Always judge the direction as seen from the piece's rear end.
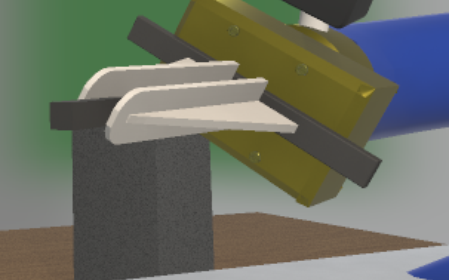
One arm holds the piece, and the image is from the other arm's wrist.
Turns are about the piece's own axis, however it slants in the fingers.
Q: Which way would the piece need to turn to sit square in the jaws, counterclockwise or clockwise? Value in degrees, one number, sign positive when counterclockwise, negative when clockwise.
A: +31
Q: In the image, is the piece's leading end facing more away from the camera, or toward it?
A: toward
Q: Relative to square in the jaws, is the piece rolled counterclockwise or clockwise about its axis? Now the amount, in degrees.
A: clockwise, 31 degrees
